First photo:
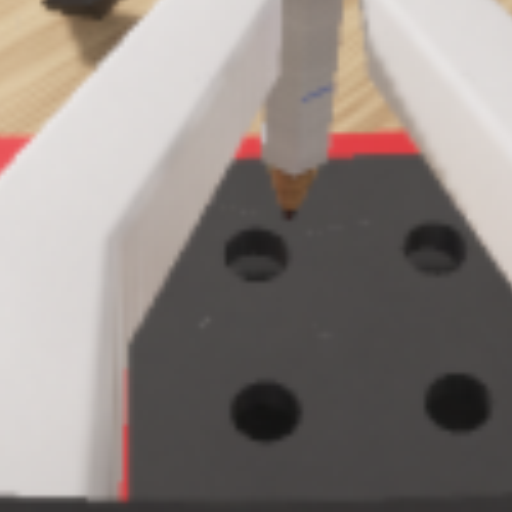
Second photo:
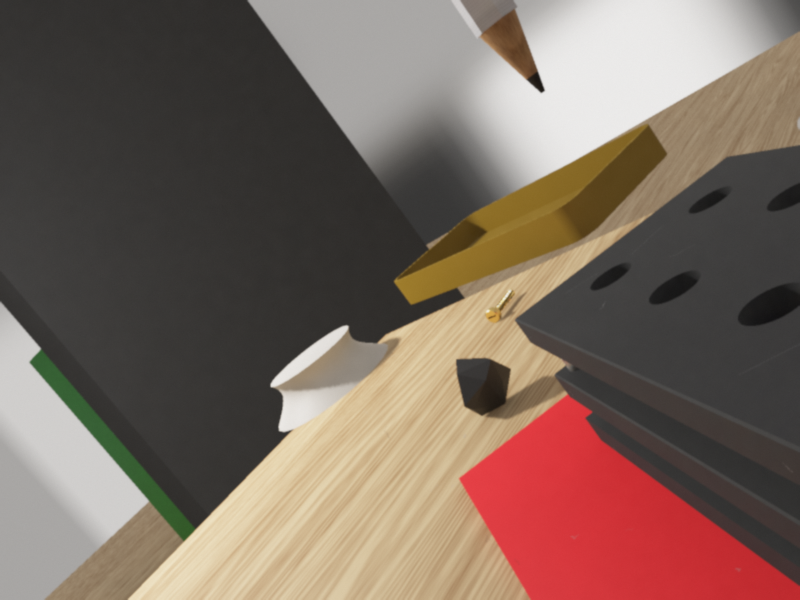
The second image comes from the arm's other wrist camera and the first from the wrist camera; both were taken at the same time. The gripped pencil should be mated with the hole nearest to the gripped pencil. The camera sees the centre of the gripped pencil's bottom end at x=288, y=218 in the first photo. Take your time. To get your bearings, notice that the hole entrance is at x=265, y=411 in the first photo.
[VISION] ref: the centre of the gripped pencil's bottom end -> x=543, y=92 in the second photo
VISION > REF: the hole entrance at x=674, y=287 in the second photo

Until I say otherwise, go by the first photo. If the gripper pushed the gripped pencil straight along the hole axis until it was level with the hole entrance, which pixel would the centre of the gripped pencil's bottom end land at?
x=275, y=383

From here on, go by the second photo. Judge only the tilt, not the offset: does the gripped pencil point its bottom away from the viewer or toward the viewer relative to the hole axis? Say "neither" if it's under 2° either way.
neither

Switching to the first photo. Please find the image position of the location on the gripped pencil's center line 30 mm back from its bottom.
x=300, y=62

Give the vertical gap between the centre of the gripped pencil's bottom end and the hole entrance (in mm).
43.3 mm

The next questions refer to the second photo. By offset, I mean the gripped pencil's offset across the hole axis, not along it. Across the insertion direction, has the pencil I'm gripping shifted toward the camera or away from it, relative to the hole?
It has shifted away from the camera.

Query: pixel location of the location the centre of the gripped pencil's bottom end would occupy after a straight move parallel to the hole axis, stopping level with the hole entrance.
x=669, y=279

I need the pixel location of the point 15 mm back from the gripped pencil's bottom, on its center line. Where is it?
x=496, y=22

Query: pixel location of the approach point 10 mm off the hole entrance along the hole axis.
x=645, y=244

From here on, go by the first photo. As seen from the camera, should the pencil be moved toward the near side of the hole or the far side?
near
